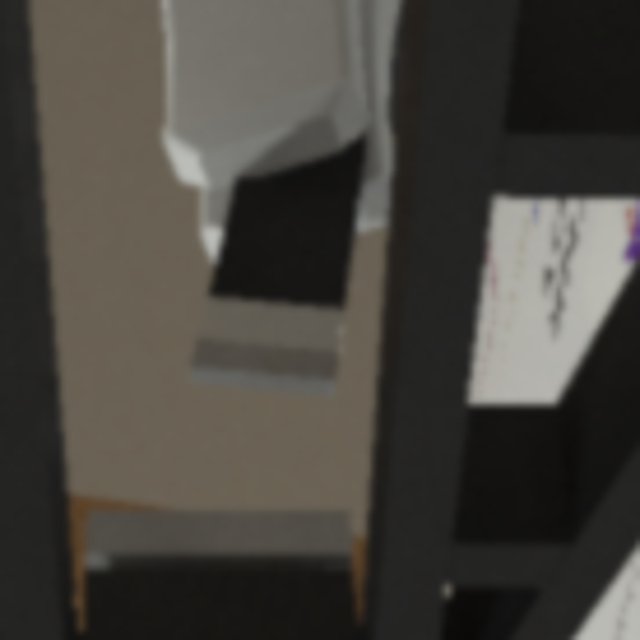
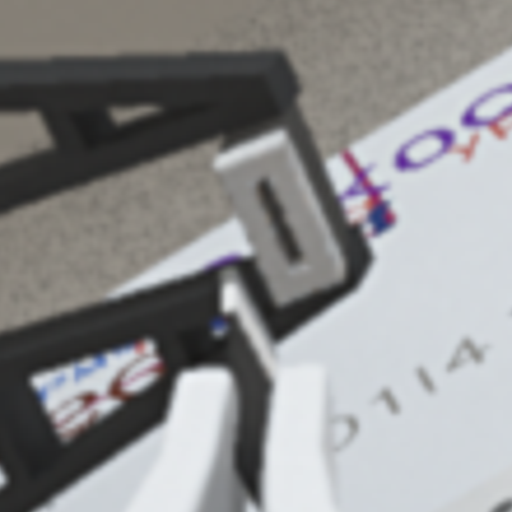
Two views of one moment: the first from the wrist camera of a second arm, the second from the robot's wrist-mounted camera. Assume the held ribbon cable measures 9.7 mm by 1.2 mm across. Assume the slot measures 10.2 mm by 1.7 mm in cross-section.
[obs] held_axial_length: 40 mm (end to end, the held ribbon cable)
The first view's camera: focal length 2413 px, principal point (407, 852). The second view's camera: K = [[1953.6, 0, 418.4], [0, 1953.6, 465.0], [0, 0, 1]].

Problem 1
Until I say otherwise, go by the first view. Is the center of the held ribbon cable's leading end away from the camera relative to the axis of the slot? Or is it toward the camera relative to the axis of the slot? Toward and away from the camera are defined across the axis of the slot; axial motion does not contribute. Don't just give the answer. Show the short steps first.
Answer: The first view: tip at (262, 381), slot at (219, 556)
The second view: tip at (248, 309), slot at (279, 225)
Let g be the gap along the axis, d the offset away from the first view's camera, and s the offset to the right in the first view
s ≈ 2.9 mm
In the first view it looks 11.6 mm out along the axis: 0.59 g - 0.8 d + 0.01 s = 11.6
In the second view it looks -1.6 mm across the axis (right is positive): 0.85 d + 0.53 s = -1.6
Solving: g = 14.6 mm, d = -3.7 mm
Answer: toward
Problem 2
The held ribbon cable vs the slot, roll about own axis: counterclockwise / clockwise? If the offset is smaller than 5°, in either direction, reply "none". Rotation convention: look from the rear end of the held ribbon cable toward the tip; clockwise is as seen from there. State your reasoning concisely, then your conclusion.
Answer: Across its tip, its midline runs from (189, 374) to (334, 388)
Matched to the slot, that would run from (189, 376) to (334, 386)
So it's rolled about 2° counterclockwise
Answer: none
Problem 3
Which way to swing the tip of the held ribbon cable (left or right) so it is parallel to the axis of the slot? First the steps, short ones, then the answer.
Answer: Tip at (262, 381)
30 mm back along its center line: (298, 187)
If it were straight, that would be at (255, 165)
The difference has a component of 42.2 px right
At about 13.19 px/mm, that's 42.2 / 13.19 = 3.2 mm
Its rear end leans asin(3.2 / 30) = 6° that way, so its tip points left
Answer: right
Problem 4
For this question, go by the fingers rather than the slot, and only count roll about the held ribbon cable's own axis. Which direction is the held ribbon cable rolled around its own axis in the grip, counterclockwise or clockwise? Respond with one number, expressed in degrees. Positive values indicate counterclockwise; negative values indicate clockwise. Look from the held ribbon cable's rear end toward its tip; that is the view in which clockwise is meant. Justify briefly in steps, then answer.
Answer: Across its tip, its midline runs from (189, 374) to (334, 388)
Square in the fingers, that would run from (194, 398) to (330, 364)
So it's rolled about 21° counterclockwise
Answer: 21
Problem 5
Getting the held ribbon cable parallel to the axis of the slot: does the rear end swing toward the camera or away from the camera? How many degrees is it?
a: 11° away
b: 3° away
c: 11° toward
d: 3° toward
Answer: d
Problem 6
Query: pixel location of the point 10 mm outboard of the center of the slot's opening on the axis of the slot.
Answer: (219, 466)
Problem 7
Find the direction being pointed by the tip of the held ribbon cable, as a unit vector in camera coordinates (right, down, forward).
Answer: [-0.05, 0.64, -0.77]
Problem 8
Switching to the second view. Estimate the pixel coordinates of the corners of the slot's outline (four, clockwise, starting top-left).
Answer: (252, 184), (267, 178), (306, 265), (291, 271)
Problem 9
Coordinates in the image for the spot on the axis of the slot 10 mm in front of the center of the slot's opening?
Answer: (274, 255)
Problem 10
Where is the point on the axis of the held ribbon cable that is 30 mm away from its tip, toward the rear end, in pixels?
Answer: (259, 453)
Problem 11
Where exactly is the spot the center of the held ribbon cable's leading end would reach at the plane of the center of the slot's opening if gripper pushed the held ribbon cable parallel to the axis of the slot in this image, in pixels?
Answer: (257, 262)
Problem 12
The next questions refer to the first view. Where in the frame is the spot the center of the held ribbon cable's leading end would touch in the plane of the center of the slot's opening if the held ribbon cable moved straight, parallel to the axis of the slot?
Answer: (265, 507)
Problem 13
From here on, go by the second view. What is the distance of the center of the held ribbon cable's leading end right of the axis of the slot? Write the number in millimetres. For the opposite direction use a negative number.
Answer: -1.6
